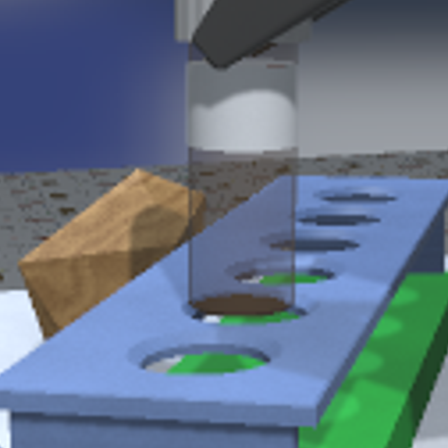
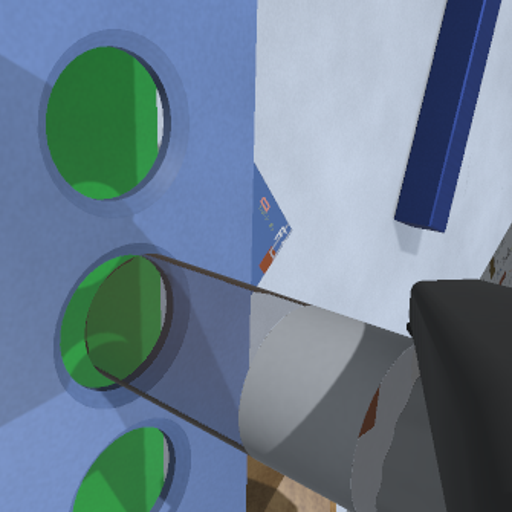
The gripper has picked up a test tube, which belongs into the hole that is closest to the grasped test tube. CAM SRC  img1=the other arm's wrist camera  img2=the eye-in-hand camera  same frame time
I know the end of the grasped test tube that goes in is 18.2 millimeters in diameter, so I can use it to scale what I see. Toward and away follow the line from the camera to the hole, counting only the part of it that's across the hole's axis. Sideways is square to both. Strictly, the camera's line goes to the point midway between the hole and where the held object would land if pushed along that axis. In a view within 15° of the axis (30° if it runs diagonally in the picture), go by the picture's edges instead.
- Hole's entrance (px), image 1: (250, 306)
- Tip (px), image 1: (241, 305)
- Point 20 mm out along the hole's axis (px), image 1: (248, 189)
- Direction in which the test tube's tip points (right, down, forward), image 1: [-0.01, 1.00, 0.10]
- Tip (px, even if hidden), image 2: (136, 315)
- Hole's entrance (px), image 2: (129, 326)
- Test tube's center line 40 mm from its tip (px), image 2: (390, 425)
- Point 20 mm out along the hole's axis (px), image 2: (237, 371)
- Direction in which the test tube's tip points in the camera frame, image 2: [-0.79, -0.21, 0.58]
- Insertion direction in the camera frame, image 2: [-0.80, -0.19, 0.57]
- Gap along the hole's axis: 0 mm
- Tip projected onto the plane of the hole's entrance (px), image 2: (135, 314)
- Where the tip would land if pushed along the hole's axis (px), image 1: (241, 307)
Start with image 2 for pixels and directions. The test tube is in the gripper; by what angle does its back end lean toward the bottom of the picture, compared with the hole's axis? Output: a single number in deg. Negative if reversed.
1
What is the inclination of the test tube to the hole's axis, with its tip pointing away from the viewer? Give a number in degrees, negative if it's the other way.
0
